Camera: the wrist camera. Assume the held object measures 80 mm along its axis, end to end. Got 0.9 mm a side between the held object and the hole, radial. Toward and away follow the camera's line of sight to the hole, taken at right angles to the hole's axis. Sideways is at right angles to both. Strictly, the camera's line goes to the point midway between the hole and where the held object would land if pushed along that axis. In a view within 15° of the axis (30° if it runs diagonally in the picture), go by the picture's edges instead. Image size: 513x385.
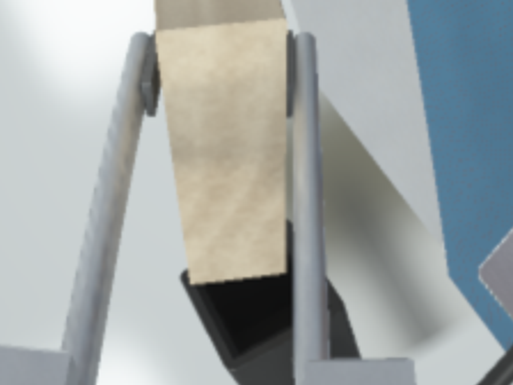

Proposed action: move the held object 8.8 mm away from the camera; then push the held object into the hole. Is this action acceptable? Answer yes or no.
No. That move goes the wrong way. Tilt the held object's tail end 13.1° left, pivoting on its tip. Turn it 17.0° counterclockwise, as seen from its tail end. Move the held object 8.8 mm toward the camera. Then push it straight in.
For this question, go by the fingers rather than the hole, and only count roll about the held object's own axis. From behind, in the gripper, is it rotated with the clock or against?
against
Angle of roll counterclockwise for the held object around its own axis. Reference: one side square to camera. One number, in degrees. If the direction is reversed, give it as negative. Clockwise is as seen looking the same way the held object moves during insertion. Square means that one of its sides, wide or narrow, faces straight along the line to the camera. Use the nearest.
3.6
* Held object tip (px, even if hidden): (231, 242)
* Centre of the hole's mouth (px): (258, 290)
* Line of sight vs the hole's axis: 29.8°
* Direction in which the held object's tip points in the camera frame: [-0.01, 0.78, 0.62]
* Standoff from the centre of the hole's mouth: 13.9 mm
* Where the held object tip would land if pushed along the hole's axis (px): (244, 267)
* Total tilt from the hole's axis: 13.1°
